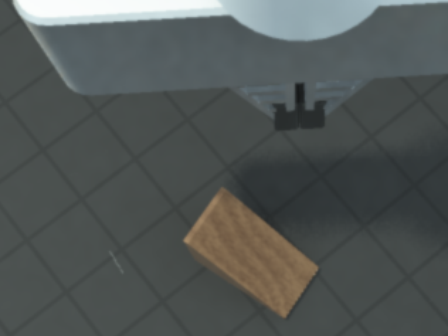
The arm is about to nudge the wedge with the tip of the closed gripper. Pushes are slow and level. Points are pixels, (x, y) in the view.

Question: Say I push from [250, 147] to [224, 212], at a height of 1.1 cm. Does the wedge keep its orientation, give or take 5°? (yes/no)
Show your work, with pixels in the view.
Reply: In the view, it goes mostly down.
The center of mass is at [242, 249].
The push's line passes left of the center of mass.
Pushing down, left of the center of mass, turns it counterclockwise.
Answer: no
